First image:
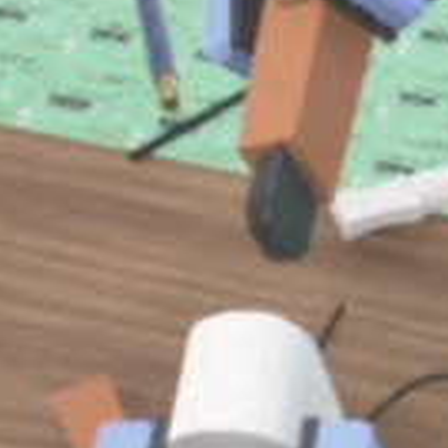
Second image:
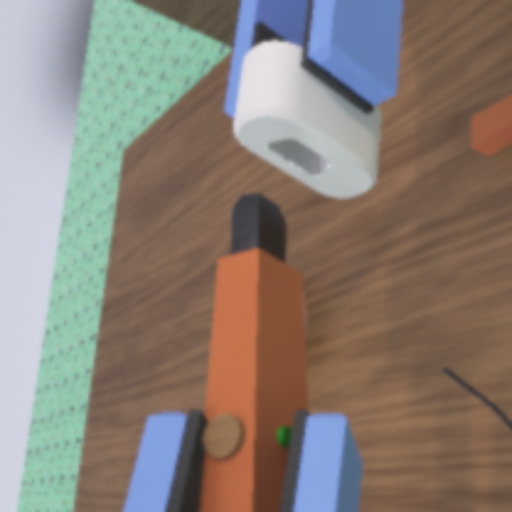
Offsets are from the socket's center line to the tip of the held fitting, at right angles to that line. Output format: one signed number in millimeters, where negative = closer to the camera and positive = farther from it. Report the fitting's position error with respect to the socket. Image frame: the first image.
-7

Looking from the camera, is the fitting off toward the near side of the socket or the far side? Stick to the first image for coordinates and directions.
Near side

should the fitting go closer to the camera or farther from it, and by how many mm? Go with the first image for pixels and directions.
farther from the camera, 7 mm

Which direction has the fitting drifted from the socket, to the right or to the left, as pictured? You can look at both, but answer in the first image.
It has drifted to the left.

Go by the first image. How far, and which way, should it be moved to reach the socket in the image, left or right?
3 mm right

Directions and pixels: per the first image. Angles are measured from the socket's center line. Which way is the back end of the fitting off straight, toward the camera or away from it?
Away from the camera, by 6°.

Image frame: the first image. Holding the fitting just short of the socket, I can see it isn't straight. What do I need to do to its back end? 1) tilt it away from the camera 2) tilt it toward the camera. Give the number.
2

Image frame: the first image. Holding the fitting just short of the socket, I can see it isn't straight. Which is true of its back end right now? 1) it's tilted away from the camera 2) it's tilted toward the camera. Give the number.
1

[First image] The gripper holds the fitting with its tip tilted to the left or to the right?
The tip is tilted to the left.

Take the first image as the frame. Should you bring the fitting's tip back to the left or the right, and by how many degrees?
The right, 2°

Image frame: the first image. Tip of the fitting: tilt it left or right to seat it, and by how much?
Right by 2°
